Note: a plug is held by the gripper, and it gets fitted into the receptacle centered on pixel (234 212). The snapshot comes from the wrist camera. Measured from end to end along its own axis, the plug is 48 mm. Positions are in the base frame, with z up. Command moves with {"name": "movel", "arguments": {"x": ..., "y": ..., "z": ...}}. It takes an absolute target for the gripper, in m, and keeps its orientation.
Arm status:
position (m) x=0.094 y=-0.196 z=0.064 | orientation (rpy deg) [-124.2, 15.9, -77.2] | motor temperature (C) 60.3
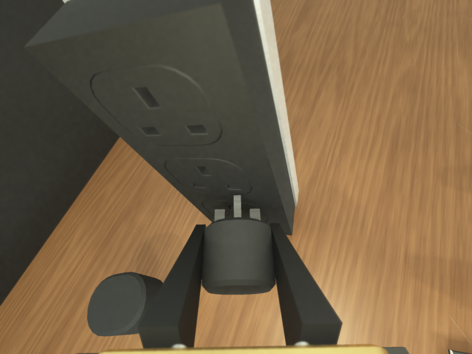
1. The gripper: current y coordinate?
-0.196

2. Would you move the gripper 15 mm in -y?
{"name": "movel", "arguments": {"x": 0.094, "y": -0.211, "z": 0.064}}
